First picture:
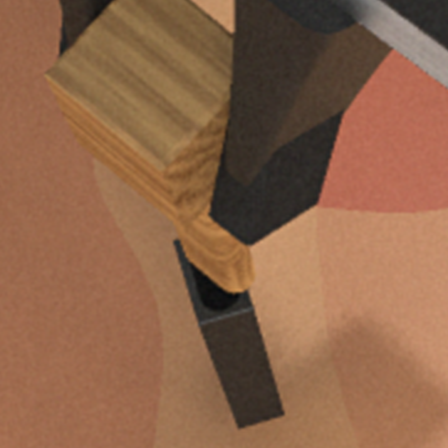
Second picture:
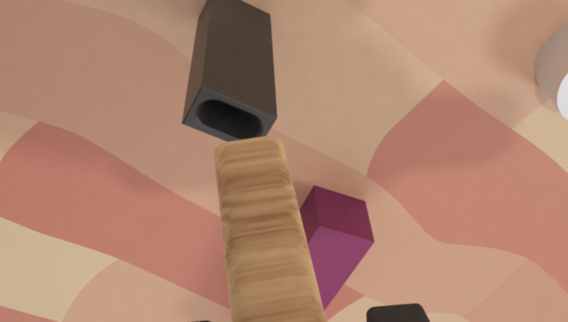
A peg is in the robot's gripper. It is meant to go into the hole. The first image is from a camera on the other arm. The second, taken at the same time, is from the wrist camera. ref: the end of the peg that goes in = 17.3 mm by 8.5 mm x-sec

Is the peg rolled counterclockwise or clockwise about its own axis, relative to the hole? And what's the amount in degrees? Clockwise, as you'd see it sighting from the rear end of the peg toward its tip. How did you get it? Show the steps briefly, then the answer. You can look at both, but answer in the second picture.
Across its tip, its midline runs from (216, 155) to (281, 146)
Matched to the hole, that would run from (218, 141) to (277, 159)
So it's rolled about 32° counterclockwise
Answer: counterclockwise, 32°
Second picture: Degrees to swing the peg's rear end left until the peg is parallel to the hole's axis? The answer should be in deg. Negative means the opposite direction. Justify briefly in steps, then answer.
Tip at (248, 150)
30 mm back along its center line: (264, 243)
If it were straight, that would be at (248, 237)
The difference has a component of 16.5 px right
At about 4.81 px/mm, that's 16.5 / 4.81 = 3.4 mm
Its rear end leans asin(3.4 / 30) = 7° that way, so its tip points left
Answer: 7
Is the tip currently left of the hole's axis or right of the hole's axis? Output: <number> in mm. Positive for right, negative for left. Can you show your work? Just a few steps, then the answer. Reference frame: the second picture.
Tip at (248, 150), hole at (229, 121)
Gap along the axis ≈ 13.0 mm
Pushed straight in, it lands at (248, 121)
Its miss has a component of 19.3 px right
Scale that way ≈ 3.82 px/mm
Offset = 19.3 / 3.82 = 5.1 mm
Answer: 5.1
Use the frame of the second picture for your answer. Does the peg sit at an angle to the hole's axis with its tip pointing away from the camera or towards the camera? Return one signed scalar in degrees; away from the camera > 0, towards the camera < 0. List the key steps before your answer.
If it were straight, the peg would be seen about 37° from end-on
It's seen about 41° from end-on
Its rear end leans 41 - 37 = 4° away from the camera, so its tip points towards the camera
Answer: -4
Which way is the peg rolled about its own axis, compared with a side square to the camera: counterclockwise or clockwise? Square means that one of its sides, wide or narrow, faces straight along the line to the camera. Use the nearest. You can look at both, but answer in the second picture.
clockwise
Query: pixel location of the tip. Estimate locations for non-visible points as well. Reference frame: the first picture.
(220, 261)
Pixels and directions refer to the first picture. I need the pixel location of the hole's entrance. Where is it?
(213, 273)
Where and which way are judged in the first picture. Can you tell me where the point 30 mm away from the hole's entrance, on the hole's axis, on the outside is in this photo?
(190, 206)
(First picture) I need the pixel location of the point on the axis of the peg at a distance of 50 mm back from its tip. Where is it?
(187, 165)
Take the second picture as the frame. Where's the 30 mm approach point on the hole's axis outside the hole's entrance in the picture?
(226, 197)
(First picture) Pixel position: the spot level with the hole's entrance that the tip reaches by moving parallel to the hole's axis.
(228, 288)
